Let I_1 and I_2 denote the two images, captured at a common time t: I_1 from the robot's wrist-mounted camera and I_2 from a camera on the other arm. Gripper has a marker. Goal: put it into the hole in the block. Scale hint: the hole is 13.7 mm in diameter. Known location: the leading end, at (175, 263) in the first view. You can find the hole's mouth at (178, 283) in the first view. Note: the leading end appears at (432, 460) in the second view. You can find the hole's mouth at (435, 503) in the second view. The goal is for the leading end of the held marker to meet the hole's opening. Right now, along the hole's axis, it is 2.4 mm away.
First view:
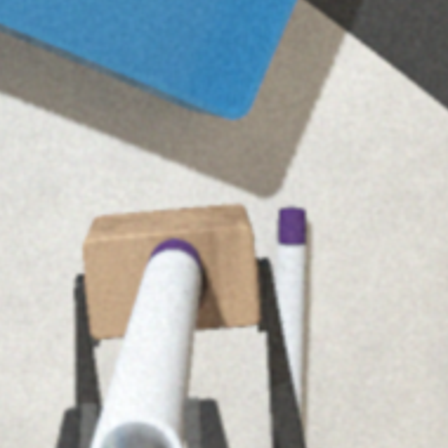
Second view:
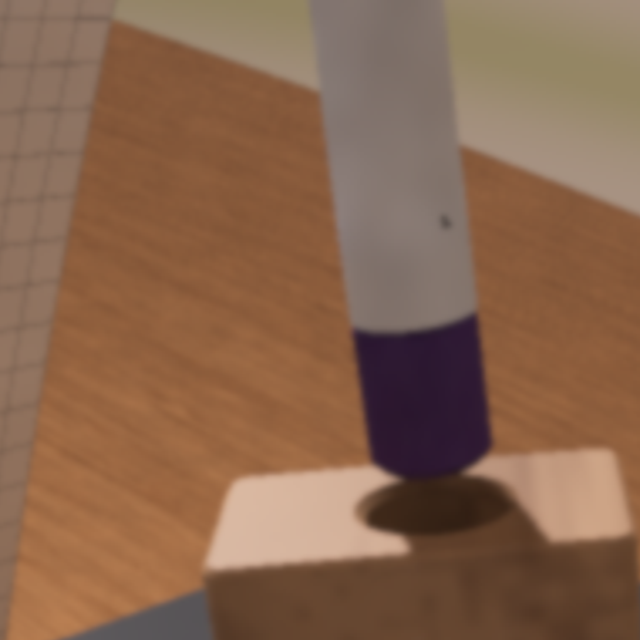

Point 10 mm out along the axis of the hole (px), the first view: (177, 293)
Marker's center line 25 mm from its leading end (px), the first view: (170, 288)
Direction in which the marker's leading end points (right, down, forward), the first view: [-0.06, -0.32, 0.94]
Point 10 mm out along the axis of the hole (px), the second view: (426, 403)
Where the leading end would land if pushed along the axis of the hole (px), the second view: (434, 484)
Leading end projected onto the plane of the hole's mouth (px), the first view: (175, 261)

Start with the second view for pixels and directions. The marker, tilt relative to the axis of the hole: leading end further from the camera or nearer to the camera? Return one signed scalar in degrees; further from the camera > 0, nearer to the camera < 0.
0

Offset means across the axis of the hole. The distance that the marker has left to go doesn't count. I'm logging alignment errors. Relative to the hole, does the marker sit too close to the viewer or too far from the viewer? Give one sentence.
It sits too far from the viewer.

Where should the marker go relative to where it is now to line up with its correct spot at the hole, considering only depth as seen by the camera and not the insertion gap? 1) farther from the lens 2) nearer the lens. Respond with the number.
2

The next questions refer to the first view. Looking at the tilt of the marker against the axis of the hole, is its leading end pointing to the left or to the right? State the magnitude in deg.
2° right

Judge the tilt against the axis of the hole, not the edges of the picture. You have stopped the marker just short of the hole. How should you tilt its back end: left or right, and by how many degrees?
Right, 2°
